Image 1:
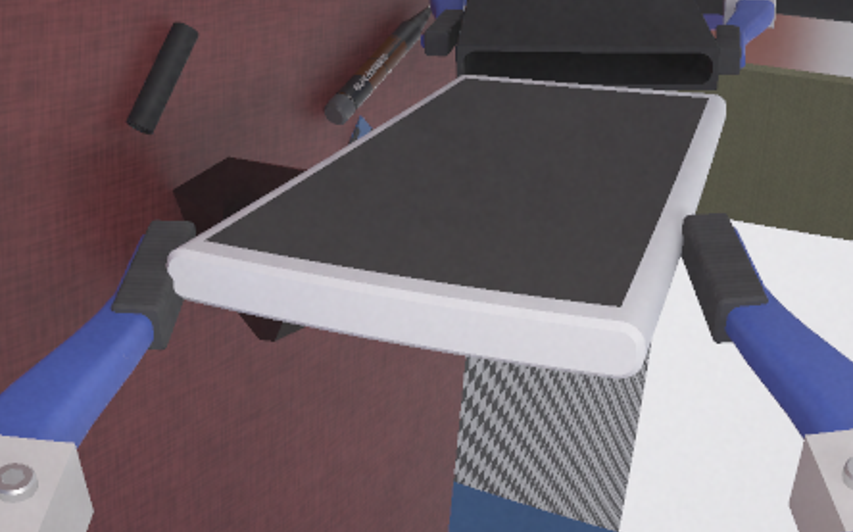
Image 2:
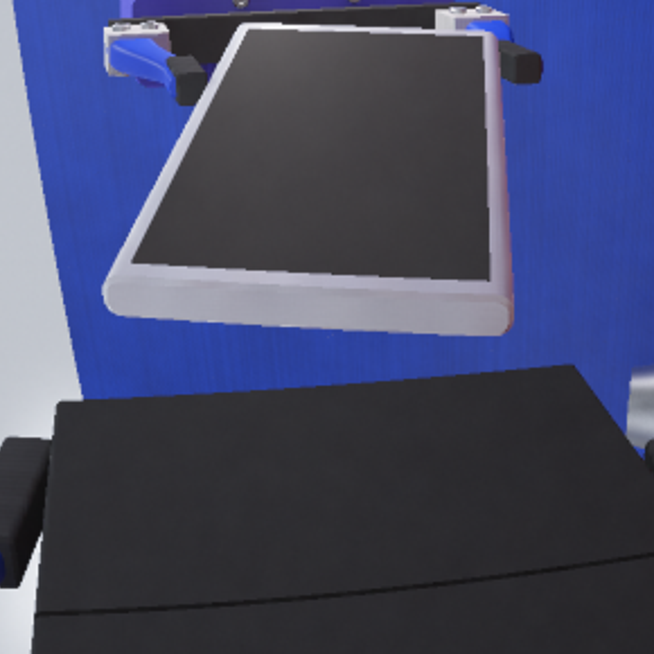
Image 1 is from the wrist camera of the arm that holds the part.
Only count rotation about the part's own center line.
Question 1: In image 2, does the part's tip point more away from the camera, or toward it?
toward
